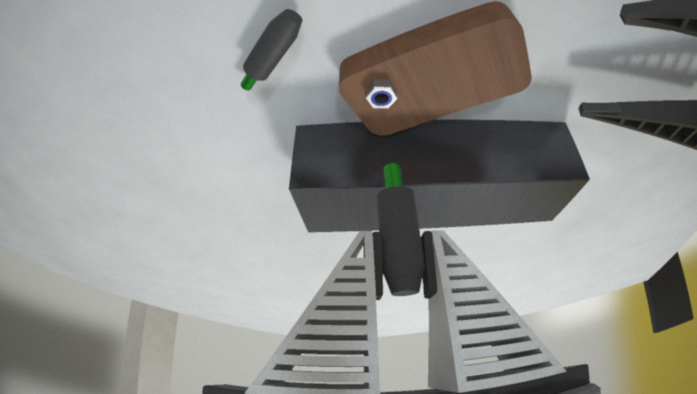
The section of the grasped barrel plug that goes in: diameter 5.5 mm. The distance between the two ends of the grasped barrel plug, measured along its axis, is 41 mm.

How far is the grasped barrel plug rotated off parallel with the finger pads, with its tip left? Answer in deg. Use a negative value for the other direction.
2
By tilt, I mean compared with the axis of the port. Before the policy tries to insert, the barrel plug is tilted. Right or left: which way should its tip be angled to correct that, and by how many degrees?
Right, 2 degrees
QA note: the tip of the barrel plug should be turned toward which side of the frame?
Right
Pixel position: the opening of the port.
(381, 98)
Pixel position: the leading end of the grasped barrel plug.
(391, 166)
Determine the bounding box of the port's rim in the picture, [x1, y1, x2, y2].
[374, 93, 389, 103]
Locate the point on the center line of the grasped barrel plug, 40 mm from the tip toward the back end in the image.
(405, 289)
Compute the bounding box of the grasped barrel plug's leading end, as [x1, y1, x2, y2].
[385, 162, 397, 169]
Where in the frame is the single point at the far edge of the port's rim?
(382, 103)
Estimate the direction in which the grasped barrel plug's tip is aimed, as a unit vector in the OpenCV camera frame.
[-0.04, -0.87, 0.48]
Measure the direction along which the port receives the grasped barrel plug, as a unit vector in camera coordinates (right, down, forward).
[0.00, -0.87, 0.50]
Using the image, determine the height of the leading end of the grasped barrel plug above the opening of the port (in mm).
32.4 mm
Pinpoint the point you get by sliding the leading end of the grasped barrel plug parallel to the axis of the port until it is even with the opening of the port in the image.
(384, 97)
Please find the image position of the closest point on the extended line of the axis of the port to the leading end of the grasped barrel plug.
(387, 167)
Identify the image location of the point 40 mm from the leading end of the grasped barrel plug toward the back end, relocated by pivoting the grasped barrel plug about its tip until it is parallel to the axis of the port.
(400, 289)
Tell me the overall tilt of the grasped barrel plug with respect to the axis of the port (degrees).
2 degrees
